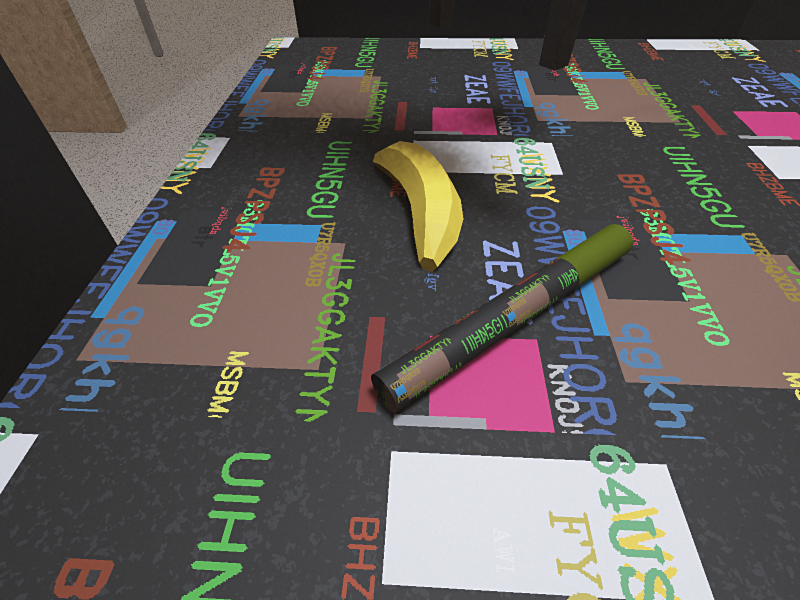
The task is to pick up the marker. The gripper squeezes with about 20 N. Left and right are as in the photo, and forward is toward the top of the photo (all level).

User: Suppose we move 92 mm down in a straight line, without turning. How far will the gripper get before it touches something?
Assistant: About 79 mm
